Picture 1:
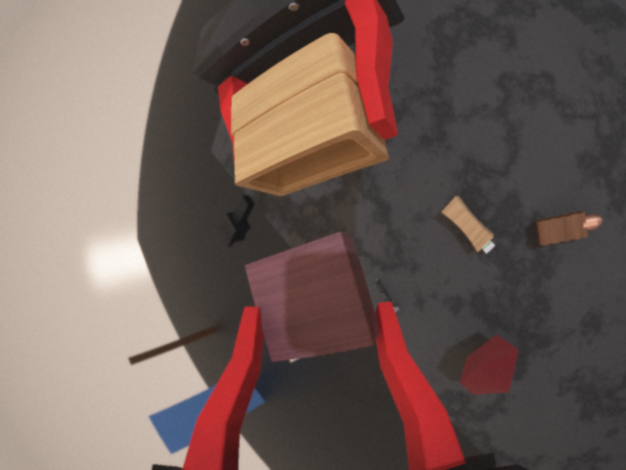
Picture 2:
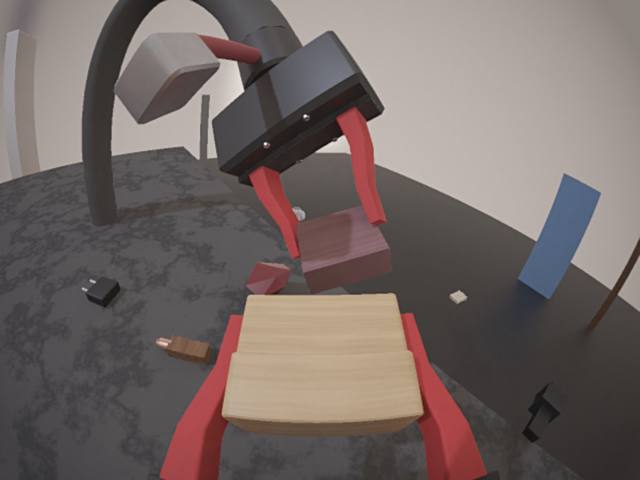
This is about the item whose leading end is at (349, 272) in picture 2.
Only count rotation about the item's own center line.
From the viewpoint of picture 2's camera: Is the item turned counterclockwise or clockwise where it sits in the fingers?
Clockwise
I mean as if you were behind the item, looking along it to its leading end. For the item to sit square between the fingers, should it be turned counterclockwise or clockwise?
Clockwise
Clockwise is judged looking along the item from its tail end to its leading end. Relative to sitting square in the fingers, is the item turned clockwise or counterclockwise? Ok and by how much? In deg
Counterclockwise, 22°
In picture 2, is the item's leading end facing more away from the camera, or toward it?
Toward
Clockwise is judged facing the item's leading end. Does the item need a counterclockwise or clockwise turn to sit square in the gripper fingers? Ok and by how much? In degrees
Counterclockwise, 22°
